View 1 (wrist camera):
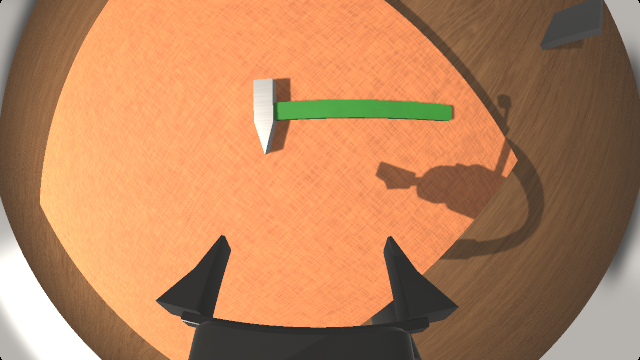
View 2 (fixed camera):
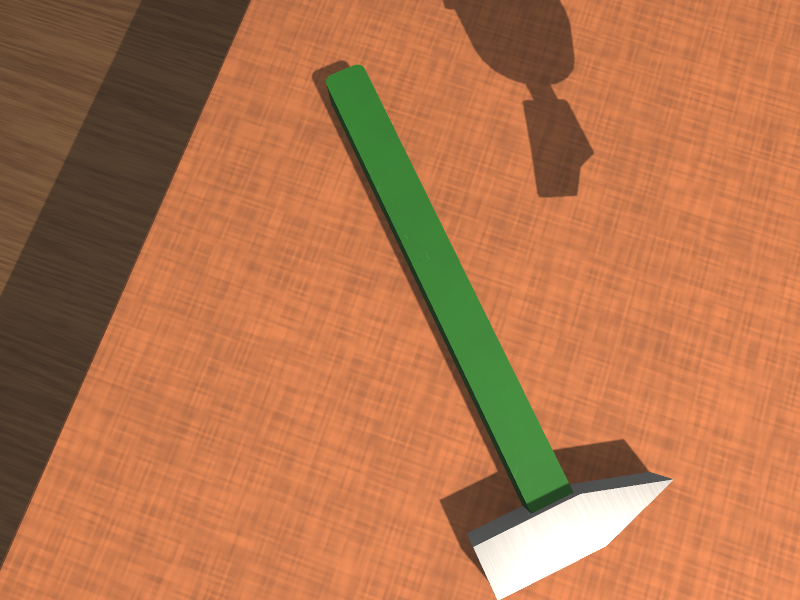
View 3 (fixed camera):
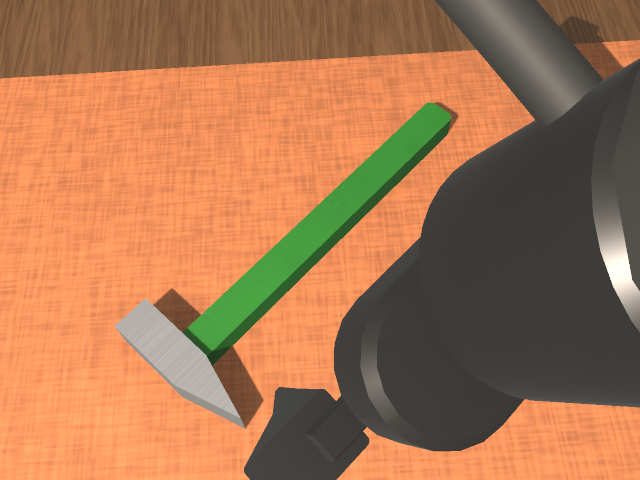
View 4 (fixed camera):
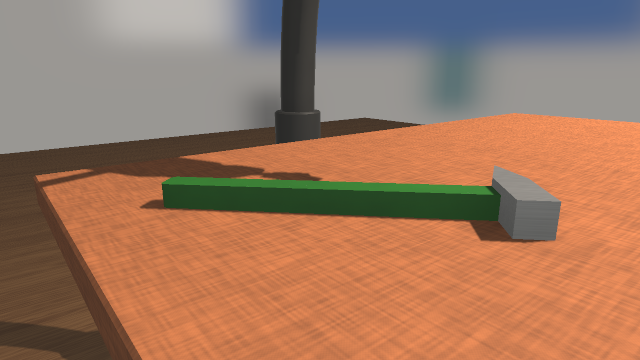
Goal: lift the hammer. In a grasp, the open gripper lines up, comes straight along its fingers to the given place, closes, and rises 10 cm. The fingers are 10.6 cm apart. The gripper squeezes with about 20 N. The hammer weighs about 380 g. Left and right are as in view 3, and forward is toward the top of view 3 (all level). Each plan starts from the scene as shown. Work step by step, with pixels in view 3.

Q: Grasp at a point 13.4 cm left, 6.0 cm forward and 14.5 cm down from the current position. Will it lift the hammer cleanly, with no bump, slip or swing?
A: Open fingertips: [77, 371] and [214, 253]
Their height above the table: 1.7 cm
Way in: clear.
The fingers overlap it by 1.2 cm from their tips.
Width at the pads: 2.4 cm
Once gripped, the pads press on it head-on.
Weight: about 380 g
Center of mass: [200, 338]
The pads can hold that.
Answer: Yes

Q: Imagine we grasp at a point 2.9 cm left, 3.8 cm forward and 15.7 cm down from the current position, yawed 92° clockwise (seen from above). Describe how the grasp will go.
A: Open fingertips: [265, 292] and [389, 413]
Their height above the table: 0.6 cm
Way in: a finger hits the hammer at [247, 298].
Answer: A finger hits the hammer on the way in.

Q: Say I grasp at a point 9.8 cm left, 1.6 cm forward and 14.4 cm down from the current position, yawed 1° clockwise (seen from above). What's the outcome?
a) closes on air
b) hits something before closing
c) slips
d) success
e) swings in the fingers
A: Open fingertips: [128, 448] and [271, 319]
Their height above the table: 1.8 cm
Way in: clear.
The fingers overlap it by 1.0 cm from their tips.
Width at the pads: 2.2 cm
Once gripped, the pads press on it about 10° from head-on.
Weight: about 380 g
Center of mass: [200, 338]
The pads can hold that.
Answer: d
